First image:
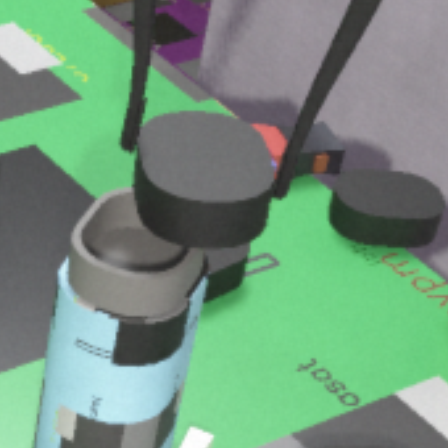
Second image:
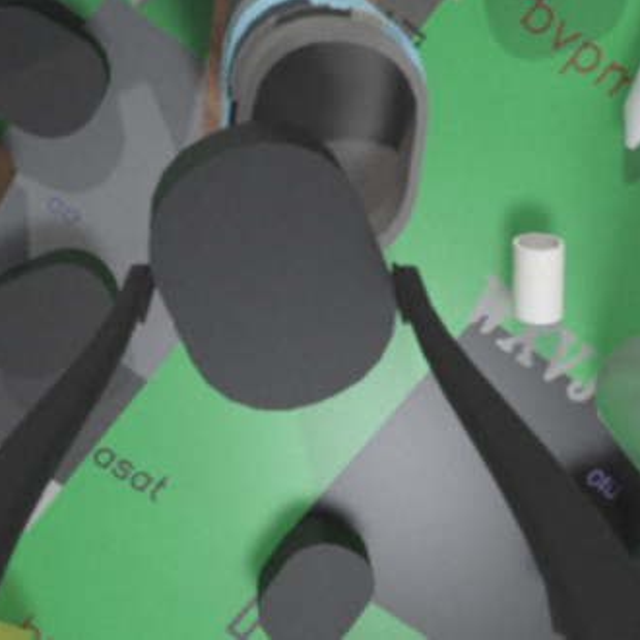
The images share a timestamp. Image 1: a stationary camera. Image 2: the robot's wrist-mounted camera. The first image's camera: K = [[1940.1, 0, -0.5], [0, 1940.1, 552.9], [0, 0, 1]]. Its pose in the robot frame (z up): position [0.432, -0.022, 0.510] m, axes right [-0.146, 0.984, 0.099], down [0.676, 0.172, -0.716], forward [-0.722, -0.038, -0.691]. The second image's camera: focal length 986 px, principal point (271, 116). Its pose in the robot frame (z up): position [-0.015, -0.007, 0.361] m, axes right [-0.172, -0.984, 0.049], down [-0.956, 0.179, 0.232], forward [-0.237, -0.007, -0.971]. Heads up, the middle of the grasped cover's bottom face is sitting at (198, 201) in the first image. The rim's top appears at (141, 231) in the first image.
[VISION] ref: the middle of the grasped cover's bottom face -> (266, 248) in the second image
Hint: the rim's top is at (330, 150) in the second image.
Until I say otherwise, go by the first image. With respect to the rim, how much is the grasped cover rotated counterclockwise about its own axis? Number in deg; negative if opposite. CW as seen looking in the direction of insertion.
28
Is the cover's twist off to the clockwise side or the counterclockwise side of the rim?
counterclockwise
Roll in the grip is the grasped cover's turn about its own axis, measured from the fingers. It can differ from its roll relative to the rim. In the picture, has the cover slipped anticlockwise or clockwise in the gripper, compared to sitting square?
anticlockwise
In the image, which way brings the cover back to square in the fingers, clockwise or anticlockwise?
clockwise
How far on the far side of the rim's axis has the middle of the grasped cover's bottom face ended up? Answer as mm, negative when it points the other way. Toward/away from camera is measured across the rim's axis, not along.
16.9
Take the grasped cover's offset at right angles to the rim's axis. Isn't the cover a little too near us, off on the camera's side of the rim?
No
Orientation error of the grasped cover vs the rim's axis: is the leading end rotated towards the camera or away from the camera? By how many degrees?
towards, 1°
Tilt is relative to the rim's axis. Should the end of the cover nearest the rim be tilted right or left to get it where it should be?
left
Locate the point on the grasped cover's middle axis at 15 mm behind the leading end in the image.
(204, 159)
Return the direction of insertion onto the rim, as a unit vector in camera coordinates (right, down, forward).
[-0.10, 0.72, 0.69]
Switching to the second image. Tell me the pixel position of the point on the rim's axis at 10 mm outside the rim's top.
(336, 164)
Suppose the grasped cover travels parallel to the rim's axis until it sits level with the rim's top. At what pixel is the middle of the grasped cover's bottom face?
(265, 242)
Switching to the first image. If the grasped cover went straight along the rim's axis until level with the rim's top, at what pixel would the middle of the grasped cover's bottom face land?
(197, 210)
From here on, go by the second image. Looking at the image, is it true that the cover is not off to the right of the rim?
Yes
